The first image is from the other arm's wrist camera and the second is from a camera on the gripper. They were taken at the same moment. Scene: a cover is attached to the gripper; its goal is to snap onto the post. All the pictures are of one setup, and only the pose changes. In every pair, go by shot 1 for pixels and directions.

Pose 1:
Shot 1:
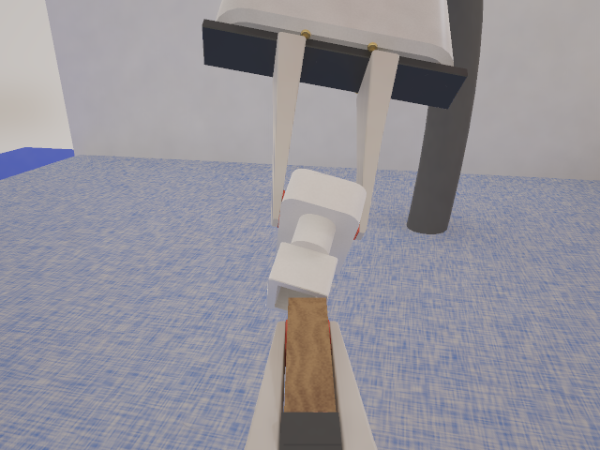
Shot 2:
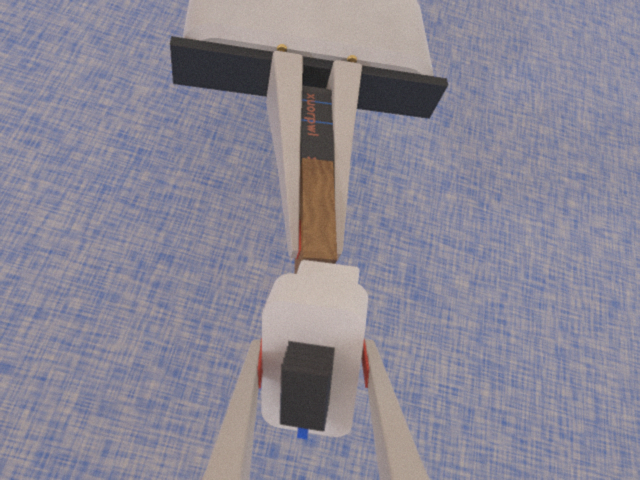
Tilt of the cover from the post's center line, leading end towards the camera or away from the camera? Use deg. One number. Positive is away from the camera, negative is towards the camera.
30
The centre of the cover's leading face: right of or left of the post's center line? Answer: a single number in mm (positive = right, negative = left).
-4.6
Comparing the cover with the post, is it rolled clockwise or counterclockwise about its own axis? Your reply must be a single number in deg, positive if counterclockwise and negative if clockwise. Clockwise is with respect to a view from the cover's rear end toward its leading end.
10
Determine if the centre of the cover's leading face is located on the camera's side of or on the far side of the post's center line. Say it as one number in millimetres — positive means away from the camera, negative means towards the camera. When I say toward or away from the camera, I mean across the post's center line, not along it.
-0.1
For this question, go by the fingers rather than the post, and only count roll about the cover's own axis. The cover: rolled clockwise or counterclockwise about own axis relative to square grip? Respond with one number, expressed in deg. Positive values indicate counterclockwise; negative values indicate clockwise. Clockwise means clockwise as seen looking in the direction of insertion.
-3
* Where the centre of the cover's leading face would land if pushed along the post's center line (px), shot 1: (294, 320)

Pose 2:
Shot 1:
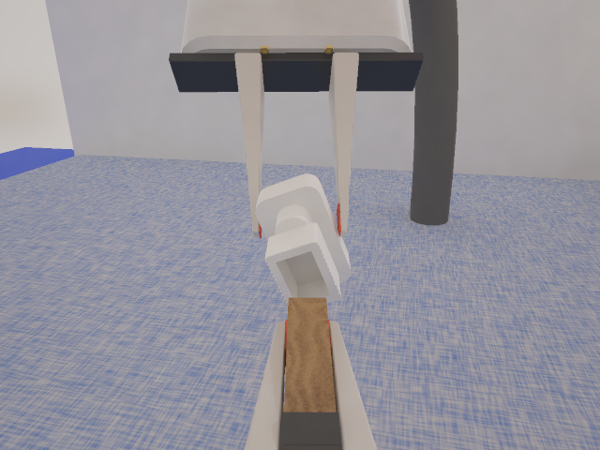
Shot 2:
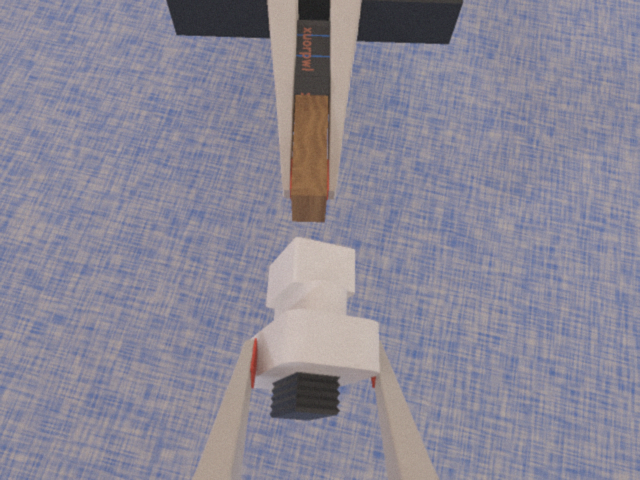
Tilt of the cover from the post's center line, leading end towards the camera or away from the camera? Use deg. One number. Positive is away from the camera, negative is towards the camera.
0
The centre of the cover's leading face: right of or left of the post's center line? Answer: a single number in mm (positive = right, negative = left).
-1.0
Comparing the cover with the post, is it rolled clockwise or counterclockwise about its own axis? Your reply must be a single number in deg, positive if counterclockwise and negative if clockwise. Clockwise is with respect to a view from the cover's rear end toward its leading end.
-21
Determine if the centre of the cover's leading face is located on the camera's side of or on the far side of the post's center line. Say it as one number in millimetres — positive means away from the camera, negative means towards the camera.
-2.9
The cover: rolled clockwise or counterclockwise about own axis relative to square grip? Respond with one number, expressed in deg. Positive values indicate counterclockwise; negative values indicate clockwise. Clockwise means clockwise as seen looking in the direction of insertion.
-21
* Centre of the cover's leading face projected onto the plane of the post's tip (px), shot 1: (304, 314)
